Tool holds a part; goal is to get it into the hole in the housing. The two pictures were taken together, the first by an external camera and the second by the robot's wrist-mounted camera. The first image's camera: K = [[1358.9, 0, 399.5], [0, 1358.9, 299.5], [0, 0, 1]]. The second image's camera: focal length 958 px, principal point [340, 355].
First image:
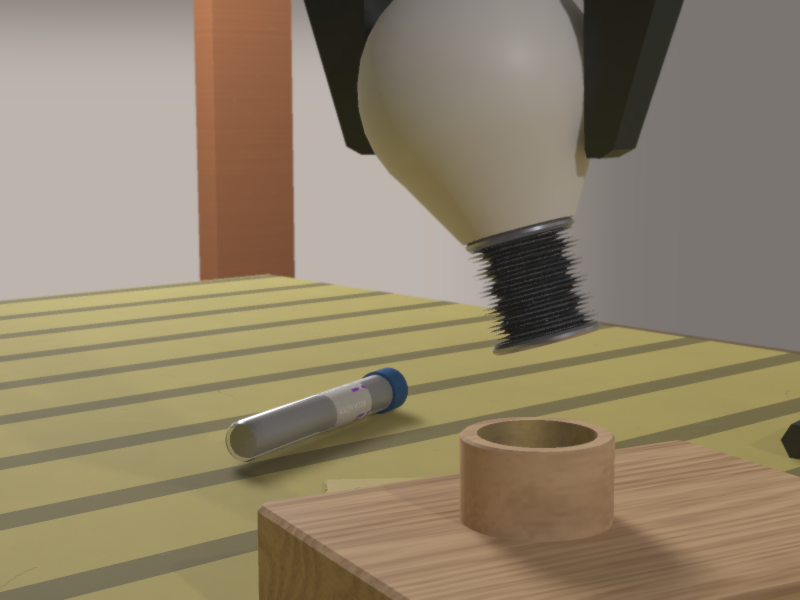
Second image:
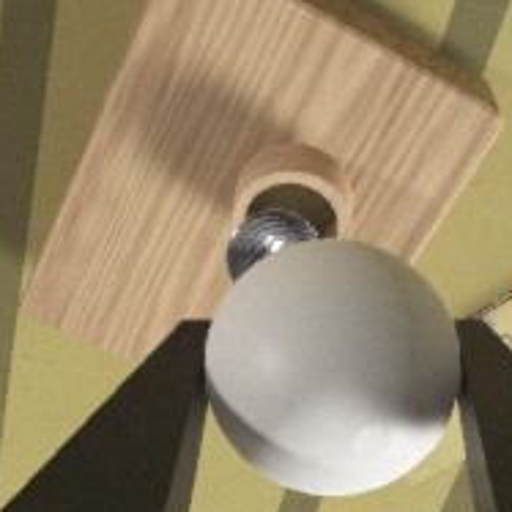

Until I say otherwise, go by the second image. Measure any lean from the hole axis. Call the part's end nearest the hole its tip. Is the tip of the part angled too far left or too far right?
Too far left
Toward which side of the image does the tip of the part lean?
Left
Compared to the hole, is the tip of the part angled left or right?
Left.
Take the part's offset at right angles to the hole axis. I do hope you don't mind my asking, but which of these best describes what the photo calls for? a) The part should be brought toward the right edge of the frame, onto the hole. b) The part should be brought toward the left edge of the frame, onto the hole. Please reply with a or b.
a
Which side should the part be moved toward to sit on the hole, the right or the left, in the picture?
right
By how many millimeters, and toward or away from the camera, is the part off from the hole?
2.0 mm toward the camera.
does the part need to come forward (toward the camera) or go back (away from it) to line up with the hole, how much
back, 2.0 mm
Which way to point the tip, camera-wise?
Toward the camera.
